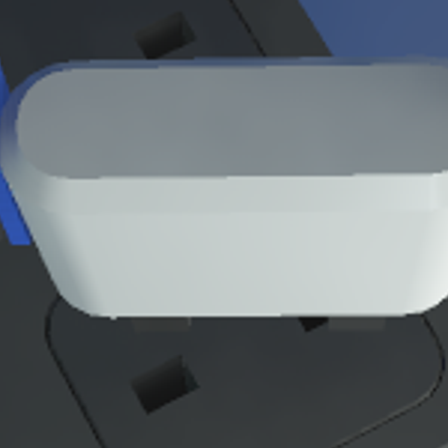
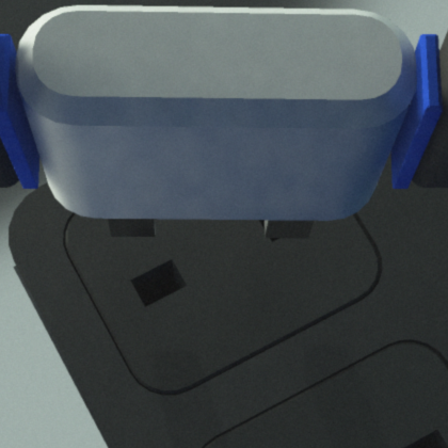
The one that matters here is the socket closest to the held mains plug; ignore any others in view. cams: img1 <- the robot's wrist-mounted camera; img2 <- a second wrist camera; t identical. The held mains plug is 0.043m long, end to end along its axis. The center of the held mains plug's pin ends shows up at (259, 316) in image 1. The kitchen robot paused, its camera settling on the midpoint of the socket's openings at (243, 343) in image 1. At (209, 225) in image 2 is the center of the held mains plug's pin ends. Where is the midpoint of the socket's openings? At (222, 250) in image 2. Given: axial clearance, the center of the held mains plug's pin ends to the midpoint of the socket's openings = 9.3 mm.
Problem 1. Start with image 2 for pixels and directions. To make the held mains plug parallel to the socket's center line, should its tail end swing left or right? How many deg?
left, 1°

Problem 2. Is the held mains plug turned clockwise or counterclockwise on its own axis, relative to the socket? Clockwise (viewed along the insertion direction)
clockwise

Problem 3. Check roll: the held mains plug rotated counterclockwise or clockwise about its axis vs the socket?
clockwise

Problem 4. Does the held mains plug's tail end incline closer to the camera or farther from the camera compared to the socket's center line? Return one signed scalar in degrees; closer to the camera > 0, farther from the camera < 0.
-1
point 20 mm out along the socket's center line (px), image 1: (242, 276)
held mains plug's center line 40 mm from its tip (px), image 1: (249, 141)
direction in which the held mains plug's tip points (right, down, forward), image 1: [0.02, 0.21, 0.98]
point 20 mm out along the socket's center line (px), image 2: (223, 195)
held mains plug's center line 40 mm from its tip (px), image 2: (217, 72)
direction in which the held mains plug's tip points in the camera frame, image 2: [-0.02, 0.23, 0.97]
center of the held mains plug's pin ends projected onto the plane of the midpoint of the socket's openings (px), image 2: (210, 249)
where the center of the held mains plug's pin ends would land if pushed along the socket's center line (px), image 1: (258, 344)
